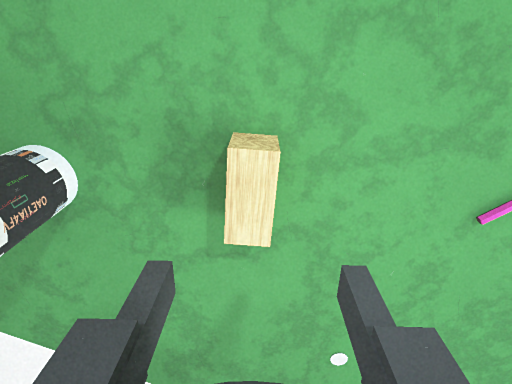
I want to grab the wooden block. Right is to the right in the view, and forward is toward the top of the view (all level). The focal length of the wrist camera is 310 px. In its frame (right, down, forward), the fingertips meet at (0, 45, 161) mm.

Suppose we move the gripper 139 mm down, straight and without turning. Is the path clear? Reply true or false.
false

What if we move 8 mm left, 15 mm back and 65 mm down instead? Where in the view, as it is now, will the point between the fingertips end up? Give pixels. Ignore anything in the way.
(246, 237)

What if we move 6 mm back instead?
(256, 288)

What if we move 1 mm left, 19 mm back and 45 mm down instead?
(256, 257)

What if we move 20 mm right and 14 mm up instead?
(298, 299)

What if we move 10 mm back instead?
(256, 294)

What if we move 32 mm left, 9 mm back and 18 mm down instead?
(203, 270)

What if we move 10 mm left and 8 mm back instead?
(236, 290)

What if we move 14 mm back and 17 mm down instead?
(256, 279)
